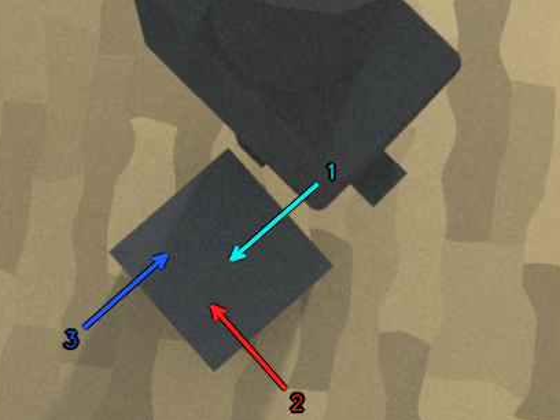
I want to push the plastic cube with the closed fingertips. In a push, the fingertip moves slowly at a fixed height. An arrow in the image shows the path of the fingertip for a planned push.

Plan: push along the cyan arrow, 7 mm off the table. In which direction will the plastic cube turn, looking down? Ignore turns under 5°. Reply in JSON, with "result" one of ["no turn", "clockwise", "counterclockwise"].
{"result": "no turn"}
